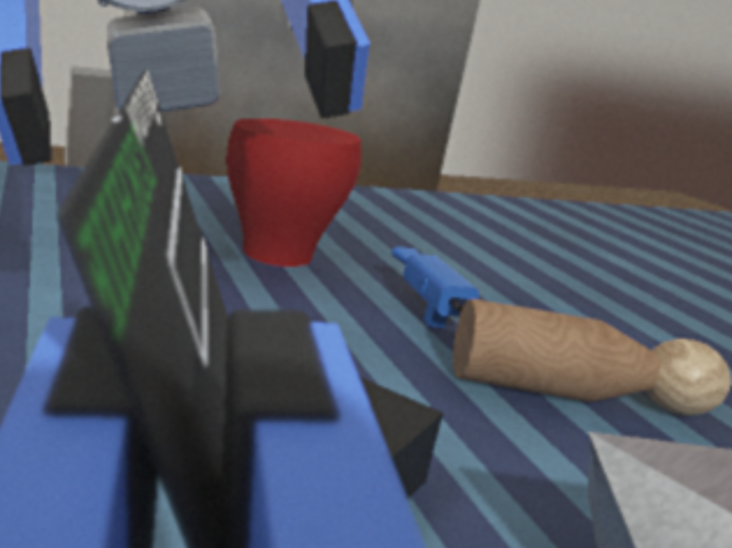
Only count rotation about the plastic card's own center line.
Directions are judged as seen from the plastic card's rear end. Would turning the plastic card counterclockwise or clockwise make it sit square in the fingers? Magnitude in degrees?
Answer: Clockwise, 19°
